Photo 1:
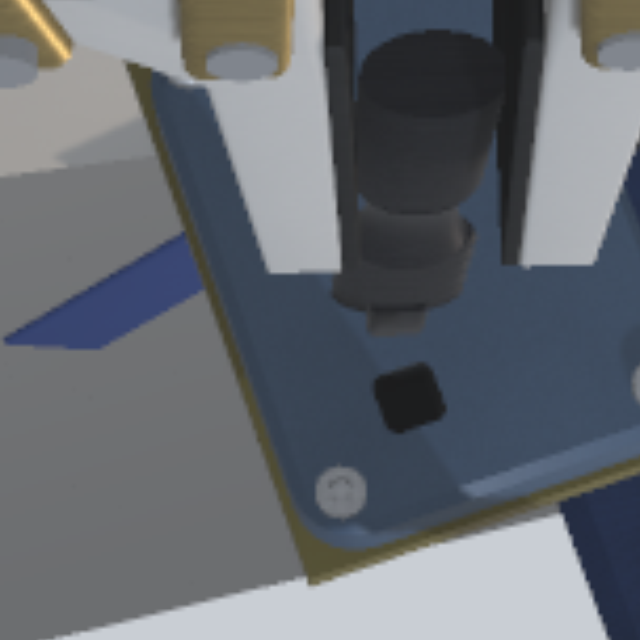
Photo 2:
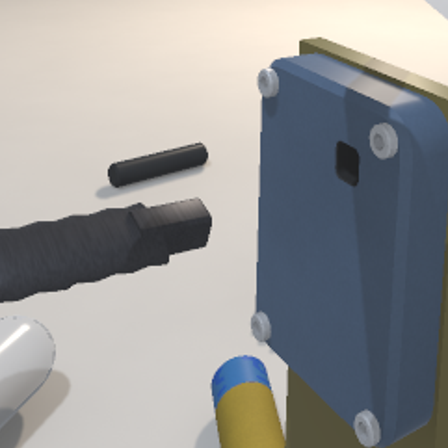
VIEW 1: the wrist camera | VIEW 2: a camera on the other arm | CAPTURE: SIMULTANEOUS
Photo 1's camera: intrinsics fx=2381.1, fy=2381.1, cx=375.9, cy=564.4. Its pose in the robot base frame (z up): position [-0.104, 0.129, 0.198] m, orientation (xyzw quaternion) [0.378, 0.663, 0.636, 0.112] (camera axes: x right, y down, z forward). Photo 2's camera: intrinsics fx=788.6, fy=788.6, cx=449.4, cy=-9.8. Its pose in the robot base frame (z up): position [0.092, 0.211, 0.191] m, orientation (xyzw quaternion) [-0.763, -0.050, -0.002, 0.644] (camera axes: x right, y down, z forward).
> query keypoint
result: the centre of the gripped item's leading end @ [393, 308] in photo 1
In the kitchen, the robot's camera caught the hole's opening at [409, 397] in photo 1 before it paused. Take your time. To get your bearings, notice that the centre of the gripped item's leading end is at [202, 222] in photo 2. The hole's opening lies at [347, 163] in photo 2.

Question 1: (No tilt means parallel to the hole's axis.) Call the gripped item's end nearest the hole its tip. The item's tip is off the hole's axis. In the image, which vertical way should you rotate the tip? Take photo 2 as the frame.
Up
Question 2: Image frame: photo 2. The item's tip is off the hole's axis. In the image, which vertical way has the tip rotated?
Down
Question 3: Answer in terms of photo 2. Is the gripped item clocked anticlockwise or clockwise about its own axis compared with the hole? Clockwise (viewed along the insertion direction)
Clockwise
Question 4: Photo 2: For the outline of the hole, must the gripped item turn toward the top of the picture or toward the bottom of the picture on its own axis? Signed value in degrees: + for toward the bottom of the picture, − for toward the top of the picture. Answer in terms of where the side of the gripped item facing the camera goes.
-16
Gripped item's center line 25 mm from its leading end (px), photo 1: [404, 249]
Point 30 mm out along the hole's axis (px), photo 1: [414, 328]
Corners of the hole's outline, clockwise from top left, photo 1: [371, 380], [427, 361], [447, 415], [391, 434]
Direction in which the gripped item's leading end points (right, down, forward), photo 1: [-0.03, 0.12, 0.99]
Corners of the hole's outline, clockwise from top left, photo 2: [337, 140], [358, 151], [357, 188], [335, 175]
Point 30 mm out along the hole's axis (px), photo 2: [195, 202]
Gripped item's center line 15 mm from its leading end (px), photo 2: [108, 242]
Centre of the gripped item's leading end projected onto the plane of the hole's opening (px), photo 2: [350, 181]
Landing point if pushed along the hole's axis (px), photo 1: [390, 377]
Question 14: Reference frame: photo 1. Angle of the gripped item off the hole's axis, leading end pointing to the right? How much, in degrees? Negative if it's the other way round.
-1
